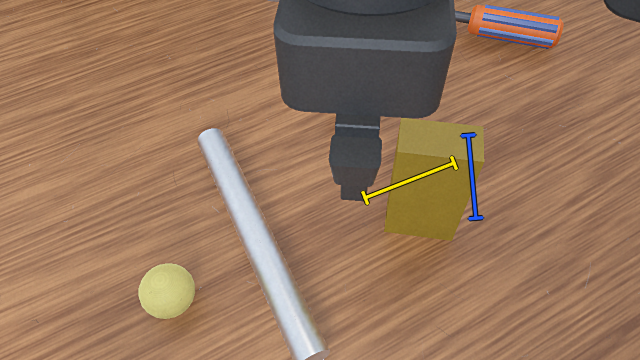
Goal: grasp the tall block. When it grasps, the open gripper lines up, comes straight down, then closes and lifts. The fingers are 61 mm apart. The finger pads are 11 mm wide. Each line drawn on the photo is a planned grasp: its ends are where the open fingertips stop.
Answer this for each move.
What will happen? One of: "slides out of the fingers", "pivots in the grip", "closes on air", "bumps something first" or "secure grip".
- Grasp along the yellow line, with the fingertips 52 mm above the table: bumps something first
